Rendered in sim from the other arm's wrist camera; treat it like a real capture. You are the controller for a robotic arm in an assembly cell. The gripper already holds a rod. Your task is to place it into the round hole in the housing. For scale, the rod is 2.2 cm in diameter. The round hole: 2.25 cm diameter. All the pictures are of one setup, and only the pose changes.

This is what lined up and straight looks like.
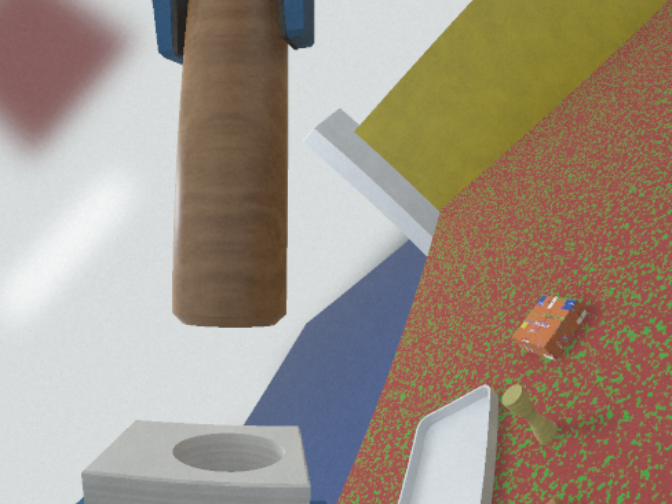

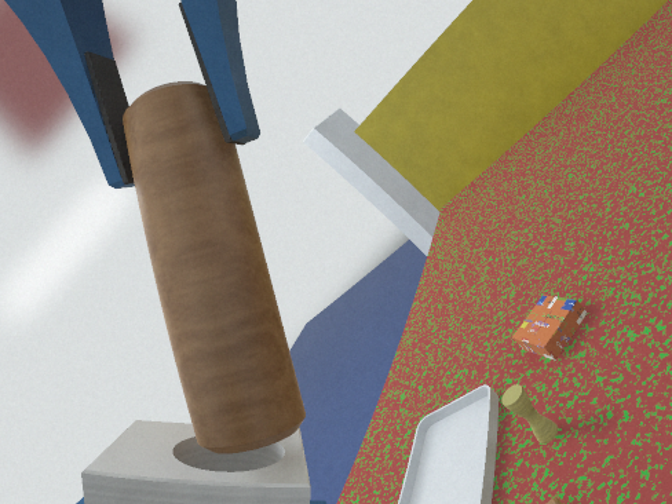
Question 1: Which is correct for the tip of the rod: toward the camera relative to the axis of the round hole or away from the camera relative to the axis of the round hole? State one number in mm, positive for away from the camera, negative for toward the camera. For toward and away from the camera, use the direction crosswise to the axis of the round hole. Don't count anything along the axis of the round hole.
-1.1
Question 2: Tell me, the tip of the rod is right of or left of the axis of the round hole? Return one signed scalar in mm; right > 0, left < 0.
5.0
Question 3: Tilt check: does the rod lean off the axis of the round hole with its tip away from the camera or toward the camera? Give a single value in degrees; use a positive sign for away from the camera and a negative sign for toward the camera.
-5
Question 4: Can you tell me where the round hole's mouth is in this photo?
[228, 450]
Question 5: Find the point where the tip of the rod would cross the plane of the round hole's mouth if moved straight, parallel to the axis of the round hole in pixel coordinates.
[253, 452]
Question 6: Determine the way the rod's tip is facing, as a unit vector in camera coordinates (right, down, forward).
[0.25, 0.97, -0.08]

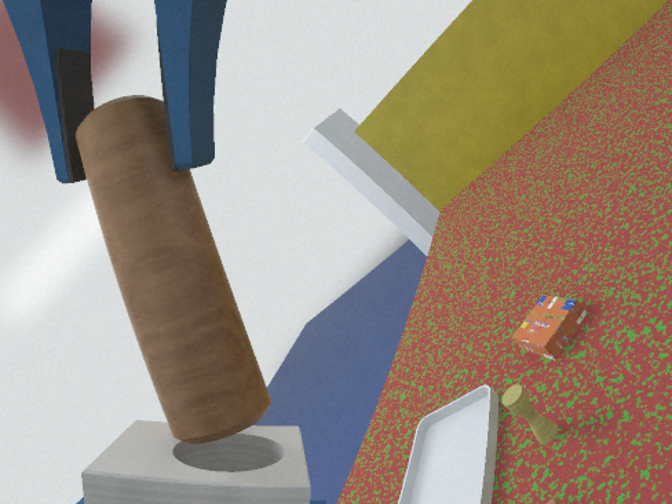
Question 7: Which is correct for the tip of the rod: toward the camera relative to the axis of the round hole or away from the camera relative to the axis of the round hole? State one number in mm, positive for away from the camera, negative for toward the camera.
5.0
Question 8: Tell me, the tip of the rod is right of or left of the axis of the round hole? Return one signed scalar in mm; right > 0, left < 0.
-0.6
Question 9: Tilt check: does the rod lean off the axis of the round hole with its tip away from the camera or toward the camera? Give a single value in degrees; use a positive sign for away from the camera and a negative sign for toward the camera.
-3
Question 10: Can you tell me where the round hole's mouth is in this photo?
[228, 450]
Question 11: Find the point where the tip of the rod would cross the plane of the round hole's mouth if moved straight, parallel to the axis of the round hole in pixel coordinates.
[225, 442]
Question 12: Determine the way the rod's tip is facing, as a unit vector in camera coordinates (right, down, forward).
[0.34, 0.94, -0.03]

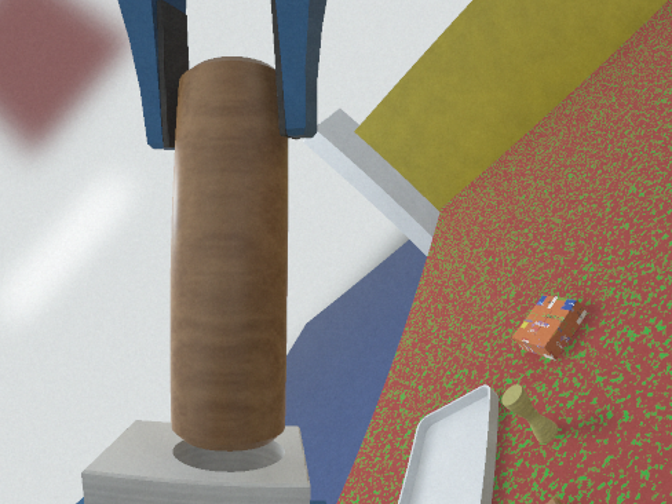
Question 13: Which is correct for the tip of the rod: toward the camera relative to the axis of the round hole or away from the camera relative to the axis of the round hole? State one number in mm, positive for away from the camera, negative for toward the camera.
-2.1
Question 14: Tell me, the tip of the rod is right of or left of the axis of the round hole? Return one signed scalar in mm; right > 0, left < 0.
-0.1
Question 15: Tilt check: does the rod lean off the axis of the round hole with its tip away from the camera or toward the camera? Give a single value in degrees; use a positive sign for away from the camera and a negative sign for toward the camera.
0
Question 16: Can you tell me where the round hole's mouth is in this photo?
[228, 450]
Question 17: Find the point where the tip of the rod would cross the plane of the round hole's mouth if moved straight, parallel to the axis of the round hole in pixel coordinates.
[228, 454]
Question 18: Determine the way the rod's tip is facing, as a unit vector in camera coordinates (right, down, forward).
[-0.01, 1.00, -0.01]

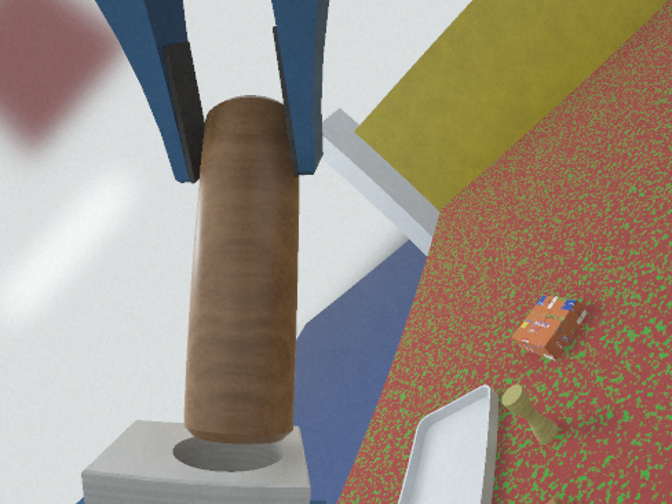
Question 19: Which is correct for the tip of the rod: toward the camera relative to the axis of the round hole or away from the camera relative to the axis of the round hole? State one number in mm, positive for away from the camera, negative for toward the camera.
0.8
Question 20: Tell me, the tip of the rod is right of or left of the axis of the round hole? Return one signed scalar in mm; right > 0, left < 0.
1.9
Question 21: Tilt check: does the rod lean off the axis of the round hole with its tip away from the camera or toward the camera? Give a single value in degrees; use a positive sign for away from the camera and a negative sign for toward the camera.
-11
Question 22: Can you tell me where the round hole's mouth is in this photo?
[228, 450]
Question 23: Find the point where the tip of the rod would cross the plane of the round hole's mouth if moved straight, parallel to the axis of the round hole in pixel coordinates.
[237, 449]
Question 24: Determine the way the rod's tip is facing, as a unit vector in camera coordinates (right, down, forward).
[-0.04, 0.98, -0.20]

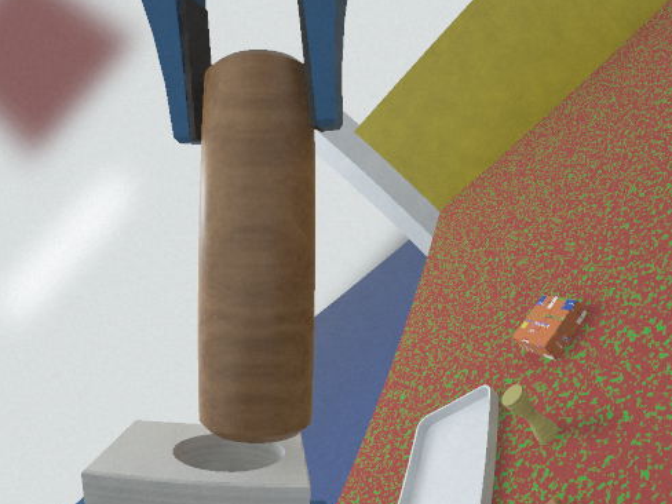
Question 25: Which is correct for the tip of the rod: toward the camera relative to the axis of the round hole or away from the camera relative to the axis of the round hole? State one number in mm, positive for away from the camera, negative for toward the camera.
-1.4
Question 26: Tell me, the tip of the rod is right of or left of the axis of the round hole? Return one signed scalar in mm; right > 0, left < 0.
5.3
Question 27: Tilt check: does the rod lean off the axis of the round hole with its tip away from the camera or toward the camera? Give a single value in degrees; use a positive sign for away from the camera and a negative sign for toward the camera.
1
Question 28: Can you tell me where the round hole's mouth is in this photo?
[228, 450]
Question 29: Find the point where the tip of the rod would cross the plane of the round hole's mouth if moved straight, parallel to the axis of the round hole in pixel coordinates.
[255, 453]
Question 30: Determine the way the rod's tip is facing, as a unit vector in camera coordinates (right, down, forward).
[-0.01, 1.00, 0.01]

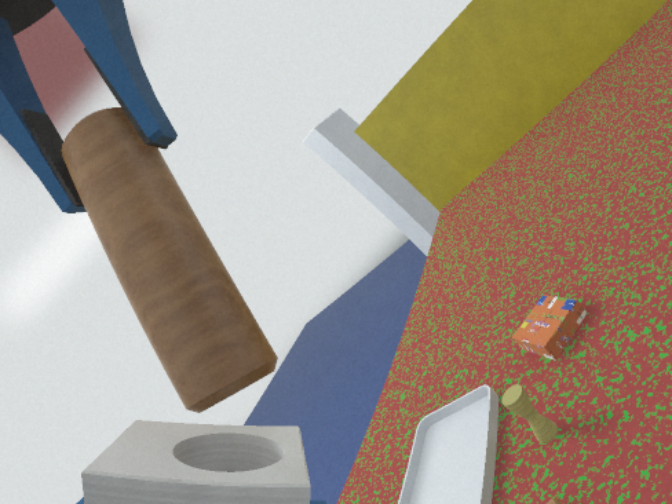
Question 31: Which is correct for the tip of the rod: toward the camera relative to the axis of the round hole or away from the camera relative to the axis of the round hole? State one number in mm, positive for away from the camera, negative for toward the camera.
5.5
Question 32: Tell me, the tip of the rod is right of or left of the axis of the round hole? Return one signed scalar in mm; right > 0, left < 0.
1.7
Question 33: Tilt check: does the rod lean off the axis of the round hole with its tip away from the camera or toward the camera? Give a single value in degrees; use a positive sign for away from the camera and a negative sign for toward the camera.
-14
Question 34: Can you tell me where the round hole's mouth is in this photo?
[228, 450]
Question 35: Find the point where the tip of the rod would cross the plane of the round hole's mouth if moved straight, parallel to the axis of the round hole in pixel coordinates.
[236, 441]
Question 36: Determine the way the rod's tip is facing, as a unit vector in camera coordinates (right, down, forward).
[0.50, 0.85, -0.18]

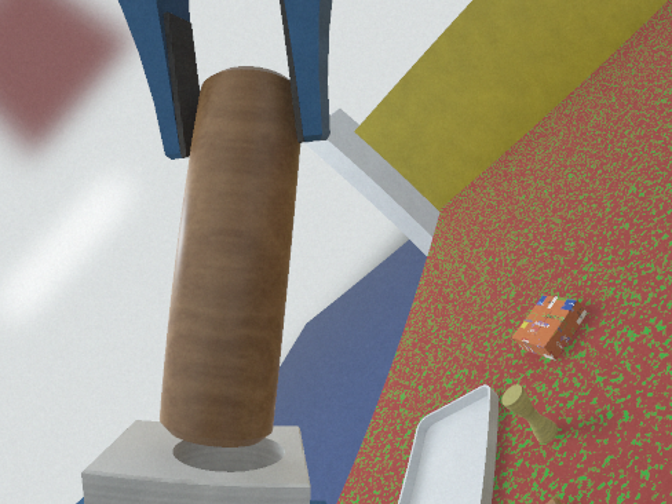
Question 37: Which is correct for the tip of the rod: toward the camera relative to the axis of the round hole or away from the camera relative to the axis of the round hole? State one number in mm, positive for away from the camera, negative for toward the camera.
-2.1
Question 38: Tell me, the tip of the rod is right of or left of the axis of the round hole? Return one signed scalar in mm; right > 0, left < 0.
-2.6
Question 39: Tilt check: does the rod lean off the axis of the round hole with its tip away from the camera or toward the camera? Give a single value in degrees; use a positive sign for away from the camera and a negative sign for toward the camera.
-4
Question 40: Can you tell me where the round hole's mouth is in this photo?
[228, 450]
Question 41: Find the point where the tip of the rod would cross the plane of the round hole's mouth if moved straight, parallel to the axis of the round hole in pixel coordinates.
[215, 454]
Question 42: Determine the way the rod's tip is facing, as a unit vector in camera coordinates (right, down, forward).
[-0.10, 0.99, -0.09]
